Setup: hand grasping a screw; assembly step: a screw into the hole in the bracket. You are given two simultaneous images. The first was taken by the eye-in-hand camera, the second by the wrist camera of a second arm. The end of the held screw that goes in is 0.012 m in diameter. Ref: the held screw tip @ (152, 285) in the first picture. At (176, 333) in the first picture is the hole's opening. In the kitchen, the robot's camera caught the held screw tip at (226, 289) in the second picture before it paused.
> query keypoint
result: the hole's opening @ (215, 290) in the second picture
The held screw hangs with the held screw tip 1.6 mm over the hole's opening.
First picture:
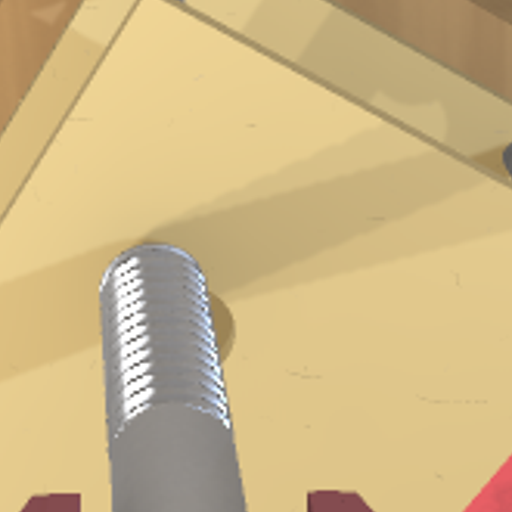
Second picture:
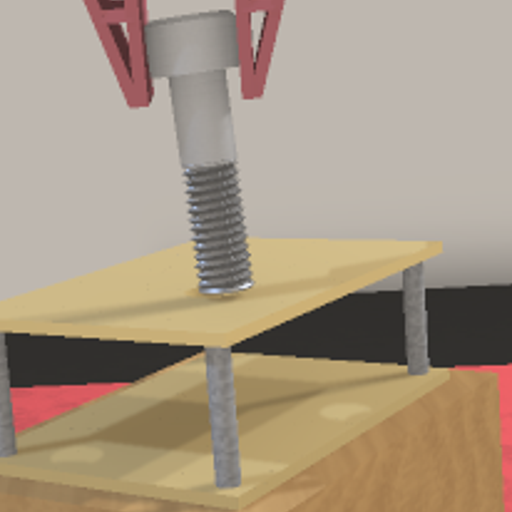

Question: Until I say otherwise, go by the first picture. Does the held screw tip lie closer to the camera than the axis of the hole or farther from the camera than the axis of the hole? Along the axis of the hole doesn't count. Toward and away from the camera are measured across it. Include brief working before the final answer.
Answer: The first picture: tip at (152, 285), hole at (176, 333)
The second picture: tip at (226, 289), hole at (215, 290)
Let g be the gap along the axis, d the offset away from the first picture's camera, and s the offset to the right in the first picture
s ≈ -2.5 mm
In the first picture it looks -5.2 mm out along the axis: 0.59 g + 0.81 d + 0.01 s = -5.2
In the second picture it looks 0.2 mm out along the axis: 0.98 g + 0.19 d = 0.2
Solving: g = 1.7 mm, d = -7.6 mm
Answer: closer

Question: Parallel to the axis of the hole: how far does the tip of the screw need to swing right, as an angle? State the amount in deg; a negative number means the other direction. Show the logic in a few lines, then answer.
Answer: Tip at (152, 285)
30 mm back along its center line: (176, 483)
If it were straight, that would be at (156, 479)
The difference has a component of 19.7 px right
At about 11.23 px/mm, that's 19.7 / 11.23 = 1.8 mm
Its back end leans asin(1.8 / 30) = 3° that way, so its tip points left
Answer: 3

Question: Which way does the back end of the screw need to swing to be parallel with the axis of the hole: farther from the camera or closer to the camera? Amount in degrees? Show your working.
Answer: Tip at (152, 285)
30 mm back along its center line: (176, 483)
If it were straight, that would be at (156, 479)
The difference has a component of 5.7 px farther from the camera
At about 8.91 px/mm, that's 5.7 / 8.91 = 0.6 mm
Its back end leans asin(0.6 / 30) = 1° that way, so its tip points closer to the camera
Answer: closer, 1°
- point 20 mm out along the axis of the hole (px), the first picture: (182, 455)
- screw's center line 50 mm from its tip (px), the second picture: (192, 44)
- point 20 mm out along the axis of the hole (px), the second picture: (208, 196)
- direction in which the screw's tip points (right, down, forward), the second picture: [0.14, 0.98, 0.16]
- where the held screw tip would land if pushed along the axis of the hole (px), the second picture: (227, 296)
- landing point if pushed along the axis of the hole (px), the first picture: (152, 277)
